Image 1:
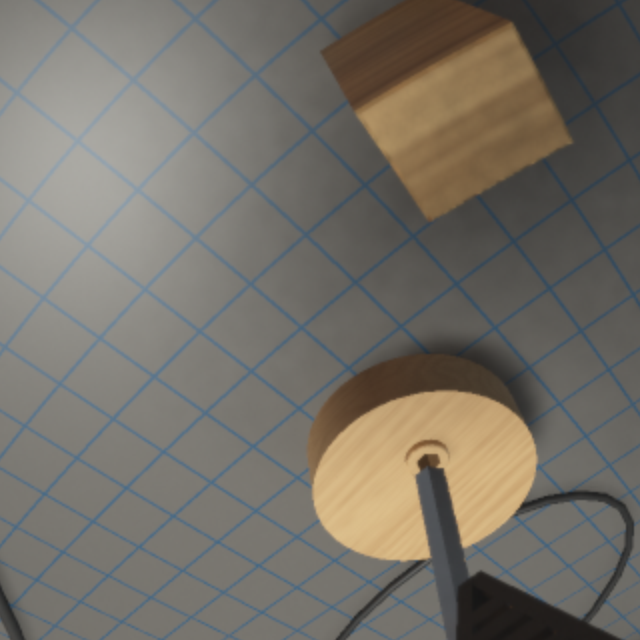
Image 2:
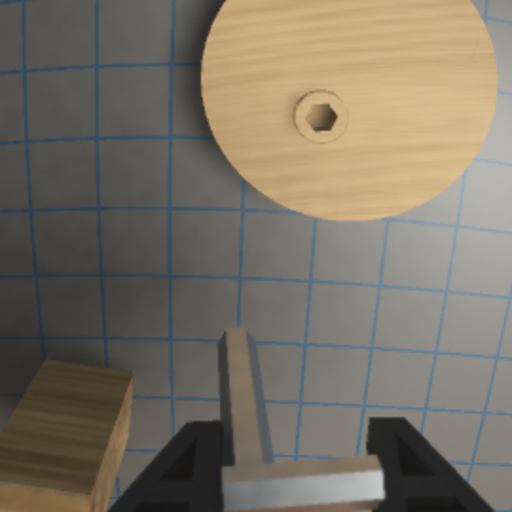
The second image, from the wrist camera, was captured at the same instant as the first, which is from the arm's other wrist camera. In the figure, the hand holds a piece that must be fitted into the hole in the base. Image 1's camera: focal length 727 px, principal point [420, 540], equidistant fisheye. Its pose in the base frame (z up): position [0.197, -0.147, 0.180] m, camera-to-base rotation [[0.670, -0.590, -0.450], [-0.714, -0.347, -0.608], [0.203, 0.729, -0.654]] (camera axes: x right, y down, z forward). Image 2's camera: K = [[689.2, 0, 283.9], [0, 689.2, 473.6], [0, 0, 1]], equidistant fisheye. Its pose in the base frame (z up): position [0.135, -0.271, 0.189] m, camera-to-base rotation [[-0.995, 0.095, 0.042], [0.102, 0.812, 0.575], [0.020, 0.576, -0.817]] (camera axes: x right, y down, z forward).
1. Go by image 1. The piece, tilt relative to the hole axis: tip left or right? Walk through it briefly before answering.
Tip at [430, 476]
20 mm back along its center line: [449, 562]
If it were straight, that would be at [456, 557]
The difference has a component of 8.4 px left
At about 6.04 px/mm, that's 8.4 / 6.04 = 1.4 mm
Its back end leans asin(1.4 / 20) = 4° that way, so its tip points right
Final answer: right
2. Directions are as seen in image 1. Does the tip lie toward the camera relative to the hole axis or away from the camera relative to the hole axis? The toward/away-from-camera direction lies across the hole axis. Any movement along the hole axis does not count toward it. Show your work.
Tip at [430, 476], hole at [428, 462]
Gap along the axis ≈ 42.2 mm
Pushed straight in, it lands at [390, 352]
Its miss has a component of 116.3 px toward the camera
Scale that way ≈ 3.18 px/mm
Offset = 116.3 / 3.18 = 36.6 mm
Final answer: toward
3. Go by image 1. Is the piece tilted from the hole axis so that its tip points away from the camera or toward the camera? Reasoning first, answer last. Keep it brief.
If it were straight, the piece would be seen about 45° from end-on
It's seen about 47° from end-on
Its back end leans 47 - 45 = 2° away from the camera, so its tip points toward the camera
Final answer: toward
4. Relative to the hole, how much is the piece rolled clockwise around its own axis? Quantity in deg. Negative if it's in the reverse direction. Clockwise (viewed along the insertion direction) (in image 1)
+4
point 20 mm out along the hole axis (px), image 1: [446, 516]
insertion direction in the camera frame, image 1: [-0.20, -0.73, 0.65]
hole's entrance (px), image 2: [321, 117]
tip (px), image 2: [236, 342]
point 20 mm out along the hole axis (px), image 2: [329, 128]
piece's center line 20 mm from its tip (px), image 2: [242, 399]
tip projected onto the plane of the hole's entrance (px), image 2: [244, 264]
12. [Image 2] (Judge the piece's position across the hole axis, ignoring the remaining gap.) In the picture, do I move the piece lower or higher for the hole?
Move it higher in the picture.
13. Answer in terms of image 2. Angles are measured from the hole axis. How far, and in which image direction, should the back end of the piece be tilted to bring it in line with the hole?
5° to the left
